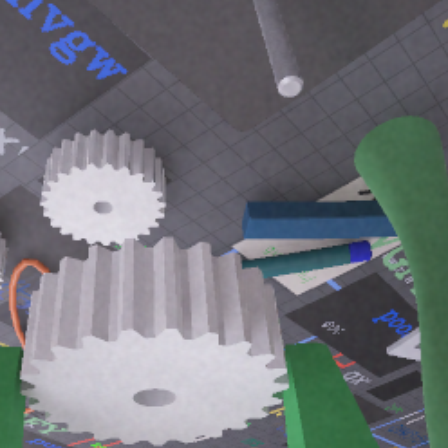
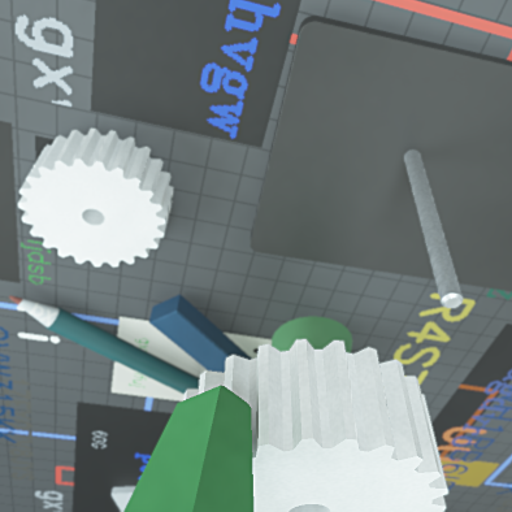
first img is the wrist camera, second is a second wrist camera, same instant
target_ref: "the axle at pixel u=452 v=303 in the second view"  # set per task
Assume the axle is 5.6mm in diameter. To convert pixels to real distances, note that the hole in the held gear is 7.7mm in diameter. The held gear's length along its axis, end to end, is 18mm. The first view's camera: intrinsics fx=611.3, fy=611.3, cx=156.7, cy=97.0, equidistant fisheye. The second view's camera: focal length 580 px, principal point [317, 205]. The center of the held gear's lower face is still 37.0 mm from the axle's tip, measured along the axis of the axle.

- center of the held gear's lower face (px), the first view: [153, 315]
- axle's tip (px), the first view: [291, 88]
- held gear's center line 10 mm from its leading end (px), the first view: [154, 359]
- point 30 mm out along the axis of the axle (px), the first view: [321, 194]
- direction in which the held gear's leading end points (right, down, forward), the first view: [-0.01, -0.59, 0.81]
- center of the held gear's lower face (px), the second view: [303, 418]
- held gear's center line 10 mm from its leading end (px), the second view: [305, 467]
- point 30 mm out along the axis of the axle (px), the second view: [481, 408]
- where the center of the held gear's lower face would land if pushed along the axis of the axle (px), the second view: [301, 280]
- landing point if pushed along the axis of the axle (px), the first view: [152, 180]

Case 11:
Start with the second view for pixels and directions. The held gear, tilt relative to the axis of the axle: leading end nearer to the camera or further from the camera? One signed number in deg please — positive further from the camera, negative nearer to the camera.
+1

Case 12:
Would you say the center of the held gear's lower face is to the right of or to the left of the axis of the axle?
left

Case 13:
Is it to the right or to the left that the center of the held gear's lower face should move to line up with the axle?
right

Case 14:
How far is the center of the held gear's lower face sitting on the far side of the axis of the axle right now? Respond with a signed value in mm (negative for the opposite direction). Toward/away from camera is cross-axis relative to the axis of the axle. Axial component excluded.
-16

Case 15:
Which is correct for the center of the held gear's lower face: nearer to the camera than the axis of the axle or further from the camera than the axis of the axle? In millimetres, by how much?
16 mm nearer

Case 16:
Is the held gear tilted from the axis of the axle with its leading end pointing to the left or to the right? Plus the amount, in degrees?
3° left

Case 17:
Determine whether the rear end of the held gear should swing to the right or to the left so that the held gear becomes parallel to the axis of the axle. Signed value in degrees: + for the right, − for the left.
-3

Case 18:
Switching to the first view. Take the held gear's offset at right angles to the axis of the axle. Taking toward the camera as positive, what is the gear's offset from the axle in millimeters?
-22 mm
